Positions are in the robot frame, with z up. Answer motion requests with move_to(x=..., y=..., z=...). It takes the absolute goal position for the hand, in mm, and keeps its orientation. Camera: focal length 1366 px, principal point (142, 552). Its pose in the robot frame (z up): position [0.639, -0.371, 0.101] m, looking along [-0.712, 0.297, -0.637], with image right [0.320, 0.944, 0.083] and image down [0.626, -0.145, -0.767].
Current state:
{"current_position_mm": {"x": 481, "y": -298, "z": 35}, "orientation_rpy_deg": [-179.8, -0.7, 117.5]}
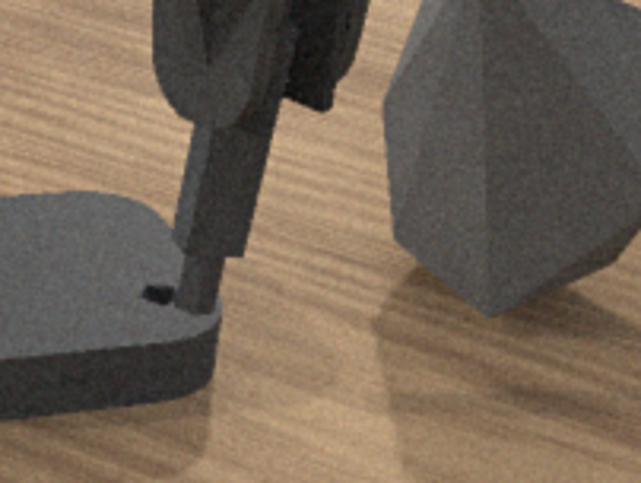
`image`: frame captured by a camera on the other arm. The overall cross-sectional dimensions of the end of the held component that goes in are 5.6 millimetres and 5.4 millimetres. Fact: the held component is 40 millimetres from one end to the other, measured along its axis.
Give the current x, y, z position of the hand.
{"x": 481, "y": -298, "z": 35}
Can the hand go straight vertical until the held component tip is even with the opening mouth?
move_to(x=481, y=-298, z=30)
